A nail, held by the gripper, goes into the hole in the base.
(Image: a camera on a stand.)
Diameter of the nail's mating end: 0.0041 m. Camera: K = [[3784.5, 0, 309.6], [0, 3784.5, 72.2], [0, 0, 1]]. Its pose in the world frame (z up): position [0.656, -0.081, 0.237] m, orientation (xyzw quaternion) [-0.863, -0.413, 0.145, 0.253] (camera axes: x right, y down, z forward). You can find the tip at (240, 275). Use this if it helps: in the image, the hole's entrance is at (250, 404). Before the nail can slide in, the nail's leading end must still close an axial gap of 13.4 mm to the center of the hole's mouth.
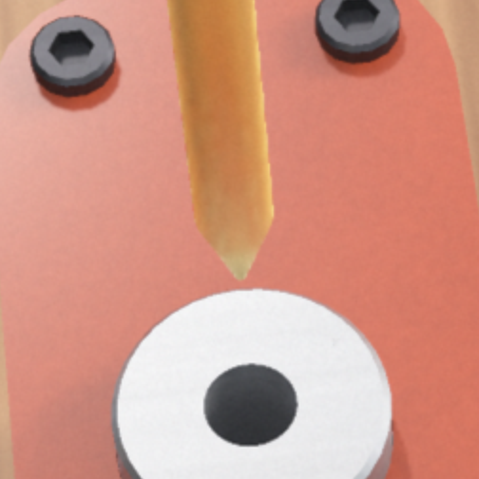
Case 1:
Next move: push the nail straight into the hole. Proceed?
Yes. It's lined up and straight, so push it straight in.
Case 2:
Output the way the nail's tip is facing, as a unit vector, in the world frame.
[0.00, 0.00, -1.00]
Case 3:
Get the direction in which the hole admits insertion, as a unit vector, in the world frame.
[0.00, 0.00, -1.00]
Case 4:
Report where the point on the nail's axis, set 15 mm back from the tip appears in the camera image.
(223, 119)
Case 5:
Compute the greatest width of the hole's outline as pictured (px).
95
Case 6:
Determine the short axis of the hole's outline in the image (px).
83
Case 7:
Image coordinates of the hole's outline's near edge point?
(255, 446)
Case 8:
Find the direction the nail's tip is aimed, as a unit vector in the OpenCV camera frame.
[0.04, 0.56, 0.83]
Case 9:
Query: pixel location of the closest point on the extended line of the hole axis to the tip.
(236, 281)
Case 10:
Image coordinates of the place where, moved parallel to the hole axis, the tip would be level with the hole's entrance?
(254, 398)
